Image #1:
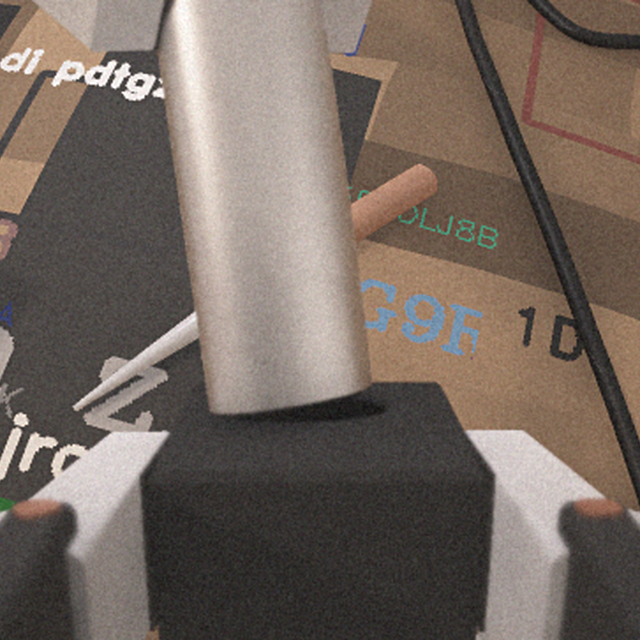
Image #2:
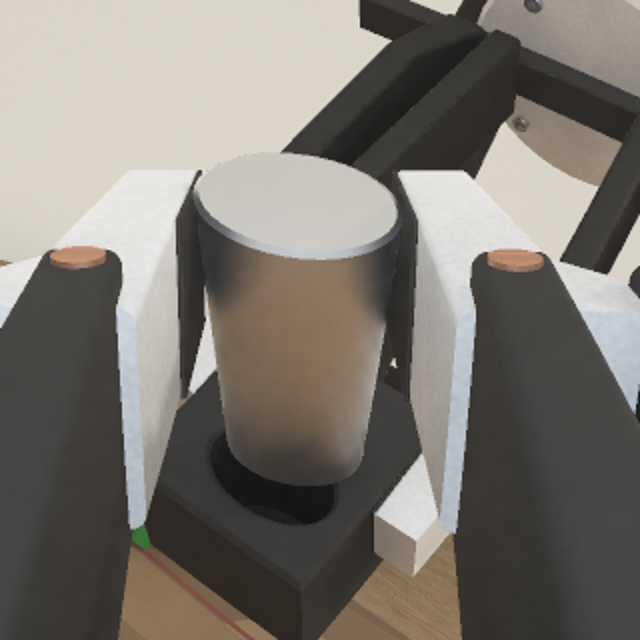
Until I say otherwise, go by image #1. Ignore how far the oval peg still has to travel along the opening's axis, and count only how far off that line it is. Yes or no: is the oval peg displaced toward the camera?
Yes

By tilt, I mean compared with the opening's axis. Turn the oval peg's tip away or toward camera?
away

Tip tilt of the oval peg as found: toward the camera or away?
As found, the tip is tilted 6° toward the camera.

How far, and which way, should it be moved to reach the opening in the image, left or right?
1 mm right

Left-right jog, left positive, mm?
-1 mm

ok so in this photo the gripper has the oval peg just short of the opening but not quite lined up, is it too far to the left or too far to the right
too far to the left

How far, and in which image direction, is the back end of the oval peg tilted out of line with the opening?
6° to the left

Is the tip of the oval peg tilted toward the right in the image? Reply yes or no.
yes

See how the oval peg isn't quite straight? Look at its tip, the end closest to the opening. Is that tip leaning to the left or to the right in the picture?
Right
